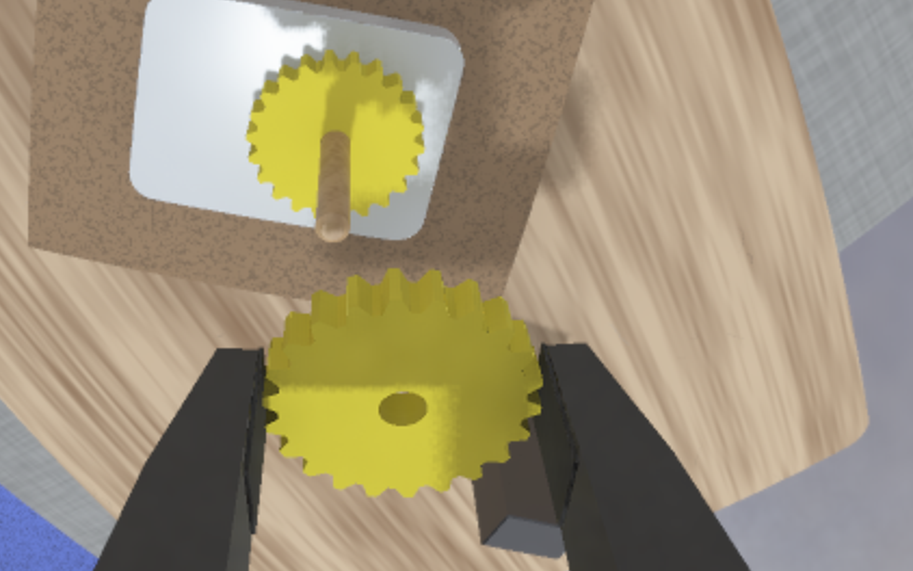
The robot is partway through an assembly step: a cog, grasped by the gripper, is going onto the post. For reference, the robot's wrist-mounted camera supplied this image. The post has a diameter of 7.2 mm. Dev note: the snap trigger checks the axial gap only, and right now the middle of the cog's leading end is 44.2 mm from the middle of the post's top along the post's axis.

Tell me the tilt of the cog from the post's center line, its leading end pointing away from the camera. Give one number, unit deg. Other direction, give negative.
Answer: 0

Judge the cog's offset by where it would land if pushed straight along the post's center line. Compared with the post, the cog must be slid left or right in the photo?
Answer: Left

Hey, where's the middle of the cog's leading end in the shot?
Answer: (400, 376)

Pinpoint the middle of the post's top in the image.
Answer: (332, 231)

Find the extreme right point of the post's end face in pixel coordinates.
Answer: (343, 231)

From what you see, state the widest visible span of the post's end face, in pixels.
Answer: 22

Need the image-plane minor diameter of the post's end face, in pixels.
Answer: 19

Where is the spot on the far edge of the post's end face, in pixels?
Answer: (332, 240)

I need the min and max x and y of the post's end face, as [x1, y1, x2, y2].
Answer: [321, 222, 343, 240]

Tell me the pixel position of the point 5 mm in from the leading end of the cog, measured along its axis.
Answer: (402, 397)

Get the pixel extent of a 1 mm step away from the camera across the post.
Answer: 4.1

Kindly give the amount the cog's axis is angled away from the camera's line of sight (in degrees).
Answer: 42
